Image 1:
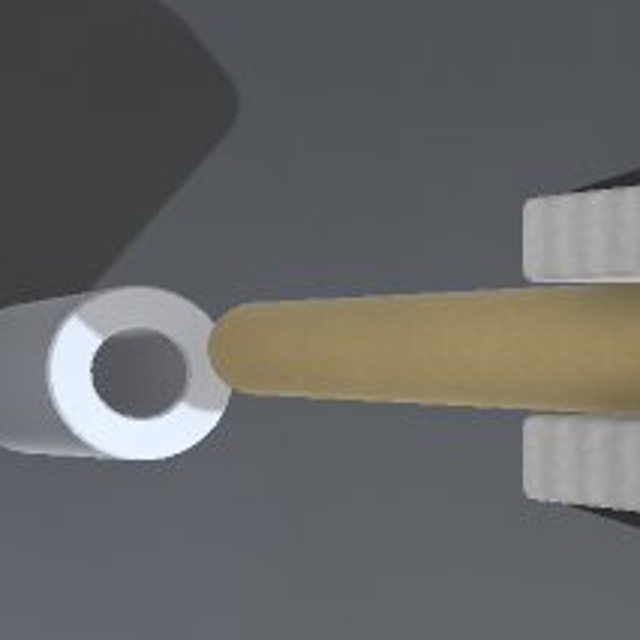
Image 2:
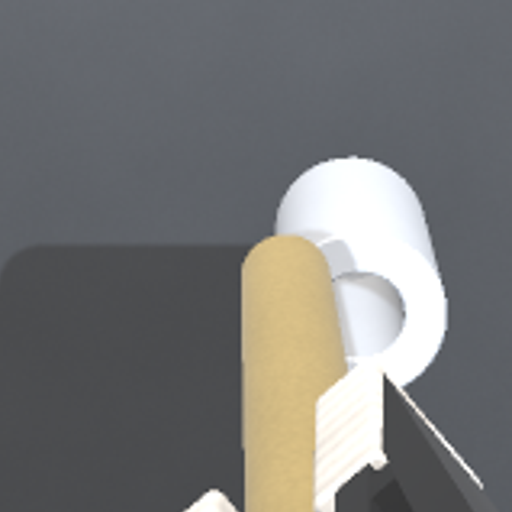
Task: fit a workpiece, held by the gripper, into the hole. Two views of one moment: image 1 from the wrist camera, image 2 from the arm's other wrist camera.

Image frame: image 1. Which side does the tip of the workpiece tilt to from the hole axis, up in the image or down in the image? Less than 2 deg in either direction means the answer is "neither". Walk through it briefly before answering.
Tip at (256, 348)
30 mm back along its center line: (452, 348)
If it were straight, that would be at (453, 333)
The difference has a component of 14.6 px down in the image
At about 10.13 px/mm, that's 14.6 / 10.13 = 1.4 mm
Its tail end leans asin(1.4 / 30) = 3° that way, so its tip points up in the image
Answer: Up
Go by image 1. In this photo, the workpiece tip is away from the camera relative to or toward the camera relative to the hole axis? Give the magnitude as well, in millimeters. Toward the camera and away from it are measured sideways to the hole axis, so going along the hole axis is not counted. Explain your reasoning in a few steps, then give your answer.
Image 1: tip at (256, 348), hole at (140, 372)
Image 2: tip at (285, 278), hole at (360, 316)
Let g be the gap along the axis, d the offset away from image 1's camera, and s the offset downward in image 1
s ≈ -2.0 mm
In image 1 it looks 12.0 mm out along the axis: 0.47 g + 0.88 d + 0.01 s = 12.0
In image 2 it looks -5.4 mm out along the axis: 0.43 g - 0.71 d - 0.56 s = -5.4
Solving: g = 3.9 mm, d = 11.6 mm
Answer: Away, 11.6 mm
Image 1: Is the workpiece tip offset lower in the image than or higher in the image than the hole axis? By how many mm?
Higher, 2.0 mm
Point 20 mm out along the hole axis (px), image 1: (241, 366)
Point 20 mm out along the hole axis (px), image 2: (370, 396)
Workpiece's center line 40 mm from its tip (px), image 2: (302, 443)
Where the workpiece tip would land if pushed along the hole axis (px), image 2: (285, 265)
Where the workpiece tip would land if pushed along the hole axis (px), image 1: (236, 350)
